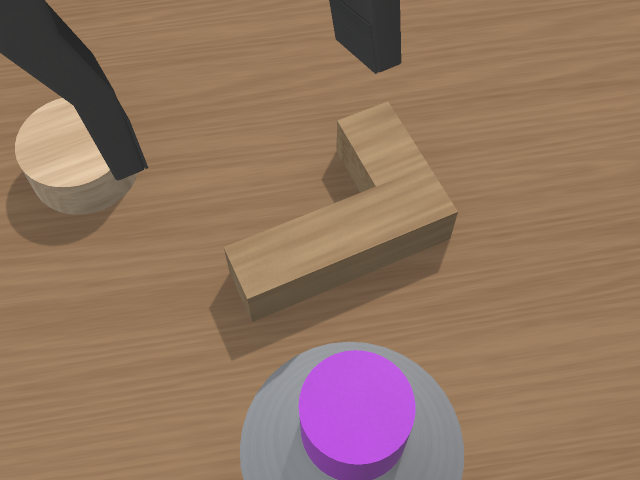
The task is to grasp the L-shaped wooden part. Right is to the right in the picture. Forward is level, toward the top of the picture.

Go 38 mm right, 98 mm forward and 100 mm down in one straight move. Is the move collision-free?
Yes.
